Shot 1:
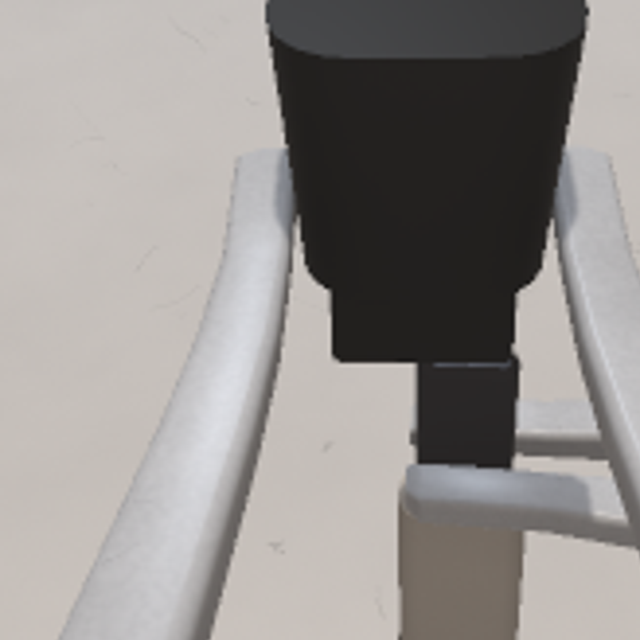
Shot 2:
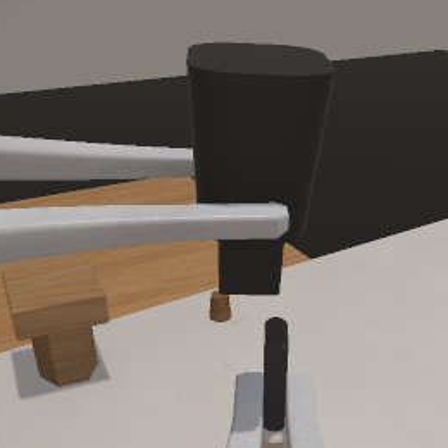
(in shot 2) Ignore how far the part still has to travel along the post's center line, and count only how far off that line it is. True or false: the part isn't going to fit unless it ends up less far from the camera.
True
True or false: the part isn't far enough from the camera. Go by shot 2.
False
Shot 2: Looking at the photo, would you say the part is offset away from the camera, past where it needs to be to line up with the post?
Yes
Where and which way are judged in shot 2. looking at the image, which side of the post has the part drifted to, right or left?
left
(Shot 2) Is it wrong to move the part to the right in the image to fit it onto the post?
No
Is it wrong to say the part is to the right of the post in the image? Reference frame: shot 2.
Yes
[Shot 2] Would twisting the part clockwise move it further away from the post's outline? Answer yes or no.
No
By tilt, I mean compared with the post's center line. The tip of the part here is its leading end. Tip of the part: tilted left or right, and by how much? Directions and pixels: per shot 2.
Left by 3°
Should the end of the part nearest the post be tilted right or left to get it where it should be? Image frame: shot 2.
right
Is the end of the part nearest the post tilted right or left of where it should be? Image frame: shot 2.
left
